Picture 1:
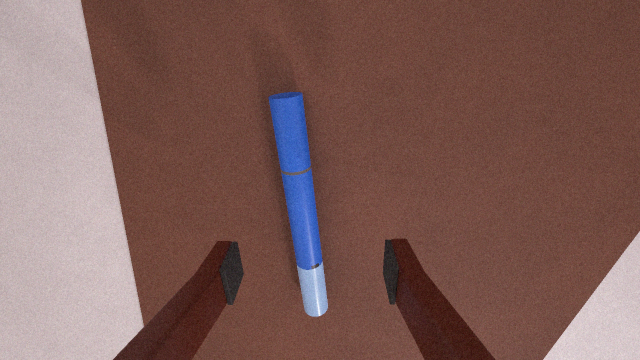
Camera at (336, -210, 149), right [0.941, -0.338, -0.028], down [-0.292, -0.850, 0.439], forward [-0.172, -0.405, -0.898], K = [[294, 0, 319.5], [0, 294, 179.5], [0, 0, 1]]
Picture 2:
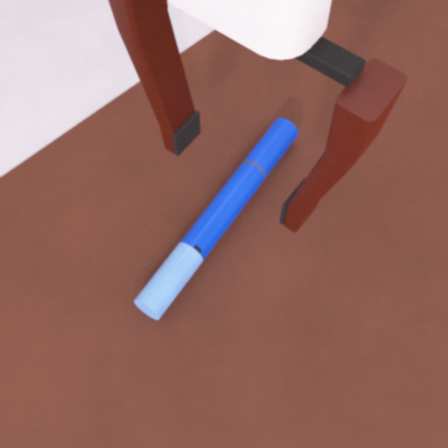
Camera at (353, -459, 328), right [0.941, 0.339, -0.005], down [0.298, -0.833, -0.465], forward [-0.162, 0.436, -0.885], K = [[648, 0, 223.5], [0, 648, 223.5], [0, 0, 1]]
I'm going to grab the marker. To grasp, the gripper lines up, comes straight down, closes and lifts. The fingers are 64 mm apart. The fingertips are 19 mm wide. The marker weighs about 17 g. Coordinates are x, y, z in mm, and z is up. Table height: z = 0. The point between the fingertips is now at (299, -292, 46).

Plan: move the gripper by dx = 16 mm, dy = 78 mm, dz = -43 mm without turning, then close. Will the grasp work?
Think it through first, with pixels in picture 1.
Open fingertips: (221, 62) and (359, 57)
Their height above the table: 4 mm
Way in: clear.
Between the pads: nothing. They close 5 mm to the side of it.
Answer: No

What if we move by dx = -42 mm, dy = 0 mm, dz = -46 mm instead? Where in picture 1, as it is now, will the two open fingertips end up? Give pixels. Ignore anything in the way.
(199, 224) and (303, 222)

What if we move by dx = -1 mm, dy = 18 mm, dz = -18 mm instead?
(233, 205) and (366, 202)

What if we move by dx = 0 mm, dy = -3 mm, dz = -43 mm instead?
(264, 212) and (373, 210)
